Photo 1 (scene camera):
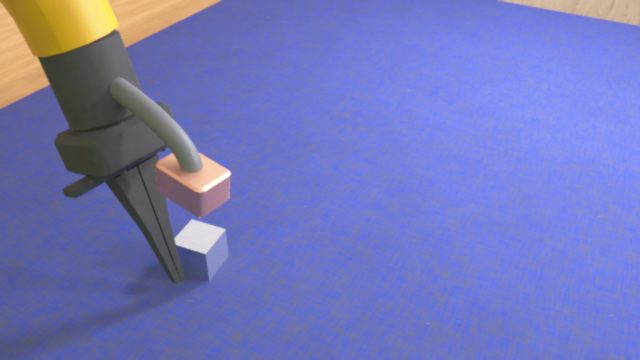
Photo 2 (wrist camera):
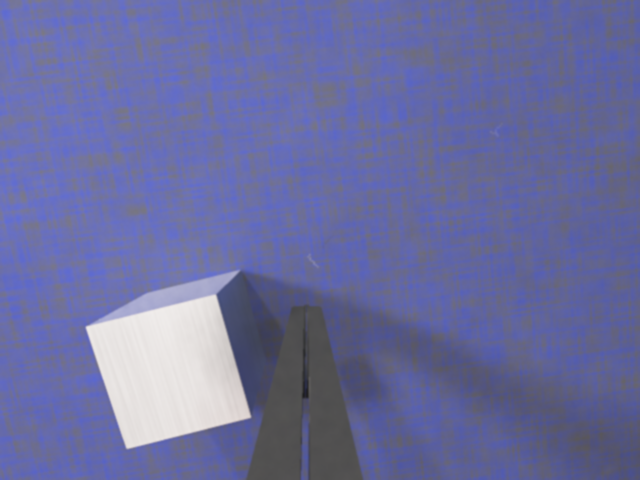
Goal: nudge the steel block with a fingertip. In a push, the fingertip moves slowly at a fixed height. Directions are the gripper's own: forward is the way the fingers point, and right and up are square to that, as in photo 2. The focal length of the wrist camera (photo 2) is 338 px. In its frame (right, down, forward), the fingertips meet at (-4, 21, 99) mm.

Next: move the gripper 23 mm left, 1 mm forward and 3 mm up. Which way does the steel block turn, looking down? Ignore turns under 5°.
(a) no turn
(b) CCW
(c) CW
b

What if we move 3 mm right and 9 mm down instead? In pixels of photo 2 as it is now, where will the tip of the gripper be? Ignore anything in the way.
(317, 337)

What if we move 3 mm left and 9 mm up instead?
(294, 284)

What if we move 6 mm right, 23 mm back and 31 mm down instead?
(325, 458)

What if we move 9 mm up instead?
(306, 287)
